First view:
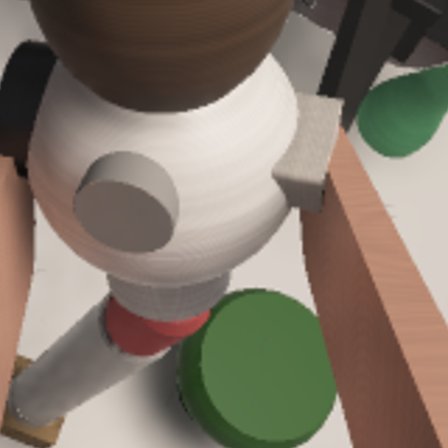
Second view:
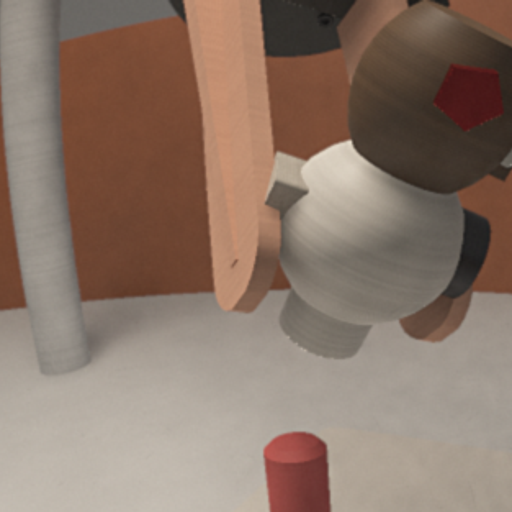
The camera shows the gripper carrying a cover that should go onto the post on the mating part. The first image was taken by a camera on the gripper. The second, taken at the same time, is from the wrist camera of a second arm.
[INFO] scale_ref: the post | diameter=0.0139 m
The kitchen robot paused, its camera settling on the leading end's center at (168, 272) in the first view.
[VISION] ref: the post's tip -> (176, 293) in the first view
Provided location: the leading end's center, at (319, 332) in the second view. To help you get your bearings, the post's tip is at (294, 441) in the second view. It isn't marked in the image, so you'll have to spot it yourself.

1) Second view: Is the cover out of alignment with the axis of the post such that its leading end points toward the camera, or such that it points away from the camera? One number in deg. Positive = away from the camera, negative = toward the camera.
19
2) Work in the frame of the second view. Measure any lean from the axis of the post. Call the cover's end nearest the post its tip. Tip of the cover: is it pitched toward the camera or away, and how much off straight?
Away, 19°
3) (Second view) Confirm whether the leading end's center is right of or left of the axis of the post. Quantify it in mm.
6.8 mm right
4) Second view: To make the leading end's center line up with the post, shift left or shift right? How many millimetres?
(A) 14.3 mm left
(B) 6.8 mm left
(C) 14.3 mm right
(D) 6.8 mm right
B
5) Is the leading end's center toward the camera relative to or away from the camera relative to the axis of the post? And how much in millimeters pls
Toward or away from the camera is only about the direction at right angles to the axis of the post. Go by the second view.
5.3 mm away
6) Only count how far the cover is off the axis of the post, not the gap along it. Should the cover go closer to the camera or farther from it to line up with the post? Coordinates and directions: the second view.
Closer
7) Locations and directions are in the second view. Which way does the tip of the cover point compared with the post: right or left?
Left
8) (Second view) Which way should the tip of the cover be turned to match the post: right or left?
Right
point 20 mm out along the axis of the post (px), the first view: (216, 263)
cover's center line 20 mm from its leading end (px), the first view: (166, 176)
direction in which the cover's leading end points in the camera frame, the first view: [0.02, 0.70, 0.71]
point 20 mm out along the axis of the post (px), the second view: (287, 352)
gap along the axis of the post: 22.2 mm
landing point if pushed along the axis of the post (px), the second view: (325, 429)
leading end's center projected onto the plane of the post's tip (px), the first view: (128, 305)
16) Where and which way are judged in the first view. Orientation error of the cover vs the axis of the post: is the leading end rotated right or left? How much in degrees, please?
16° right
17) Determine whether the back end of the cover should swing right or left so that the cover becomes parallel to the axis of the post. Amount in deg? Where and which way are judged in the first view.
16° right
